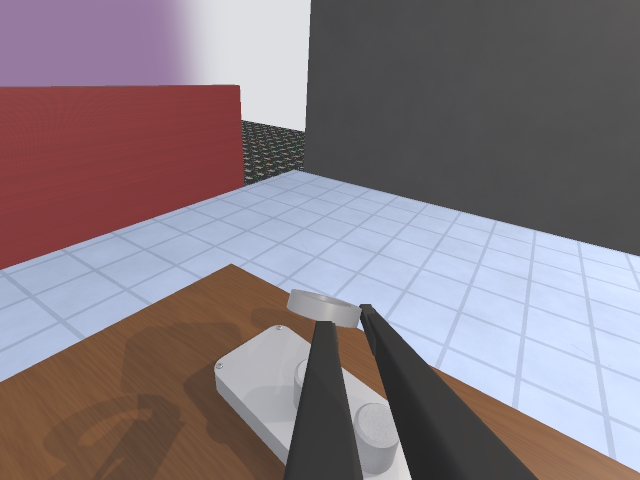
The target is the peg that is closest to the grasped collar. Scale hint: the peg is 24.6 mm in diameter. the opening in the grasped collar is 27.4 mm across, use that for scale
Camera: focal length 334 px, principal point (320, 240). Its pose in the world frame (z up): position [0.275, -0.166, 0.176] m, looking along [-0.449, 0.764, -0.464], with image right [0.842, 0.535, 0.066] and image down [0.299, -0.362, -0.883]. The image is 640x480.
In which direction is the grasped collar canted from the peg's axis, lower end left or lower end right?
Left
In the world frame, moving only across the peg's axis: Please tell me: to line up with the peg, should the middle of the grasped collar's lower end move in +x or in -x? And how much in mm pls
-x, 1 mm
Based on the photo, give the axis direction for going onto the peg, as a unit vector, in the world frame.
[0.00, 0.00, -1.00]
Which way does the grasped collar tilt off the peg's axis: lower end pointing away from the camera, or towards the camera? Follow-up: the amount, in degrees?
Towards, 32°
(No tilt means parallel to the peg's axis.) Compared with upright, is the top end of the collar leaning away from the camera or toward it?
away
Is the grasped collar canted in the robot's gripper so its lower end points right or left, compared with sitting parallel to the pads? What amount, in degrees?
Left, 16°
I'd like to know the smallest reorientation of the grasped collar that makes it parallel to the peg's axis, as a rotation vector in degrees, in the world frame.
[33, 6, 0]
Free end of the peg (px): (315, 371)
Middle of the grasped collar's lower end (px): (321, 316)
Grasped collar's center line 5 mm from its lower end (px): (324, 307)
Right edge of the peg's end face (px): (332, 373)
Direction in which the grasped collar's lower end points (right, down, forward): [-0.26, 0.96, -0.08]
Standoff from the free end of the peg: 42 mm
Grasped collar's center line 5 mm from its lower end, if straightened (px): (322, 309)
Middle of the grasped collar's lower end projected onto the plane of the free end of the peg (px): (316, 372)
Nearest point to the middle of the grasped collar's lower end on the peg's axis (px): (319, 315)
